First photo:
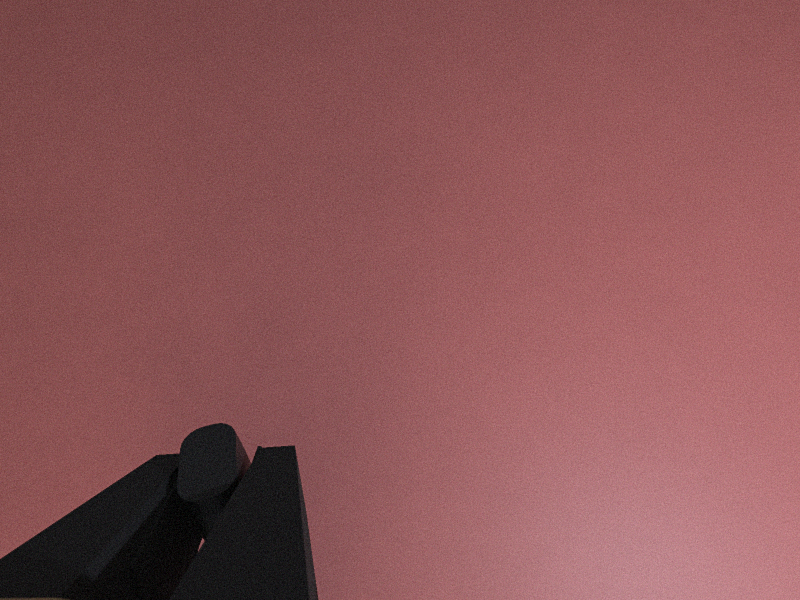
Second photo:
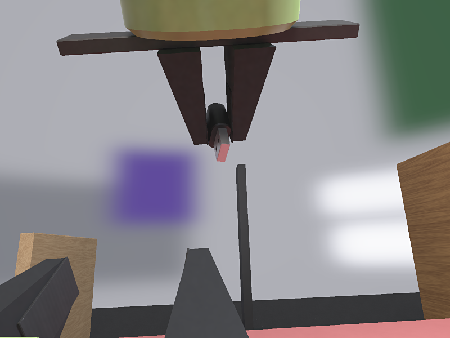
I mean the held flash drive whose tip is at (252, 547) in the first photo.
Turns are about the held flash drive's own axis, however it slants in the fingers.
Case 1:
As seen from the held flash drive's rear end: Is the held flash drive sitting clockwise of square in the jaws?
No
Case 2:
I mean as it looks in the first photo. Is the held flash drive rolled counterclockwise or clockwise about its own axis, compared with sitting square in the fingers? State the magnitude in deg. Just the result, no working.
Counterclockwise, 13°
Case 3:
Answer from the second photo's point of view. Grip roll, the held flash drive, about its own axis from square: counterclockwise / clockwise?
Clockwise
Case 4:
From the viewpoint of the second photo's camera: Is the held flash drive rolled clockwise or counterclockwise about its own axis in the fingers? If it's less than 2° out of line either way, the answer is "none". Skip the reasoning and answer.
Clockwise
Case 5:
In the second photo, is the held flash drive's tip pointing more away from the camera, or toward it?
Toward
